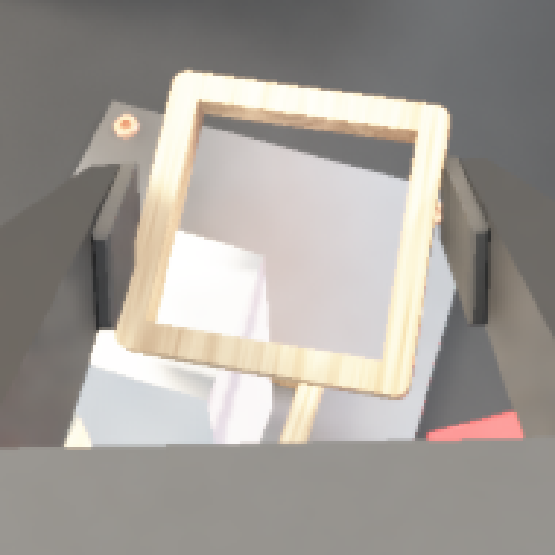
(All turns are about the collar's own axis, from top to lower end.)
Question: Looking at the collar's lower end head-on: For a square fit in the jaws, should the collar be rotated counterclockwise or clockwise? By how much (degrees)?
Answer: 11.7° clockwise
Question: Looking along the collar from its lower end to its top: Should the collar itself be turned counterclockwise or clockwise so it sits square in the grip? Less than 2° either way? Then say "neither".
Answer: Clockwise
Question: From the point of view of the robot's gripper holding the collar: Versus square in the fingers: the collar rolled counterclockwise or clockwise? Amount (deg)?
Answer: 11.7° clockwise
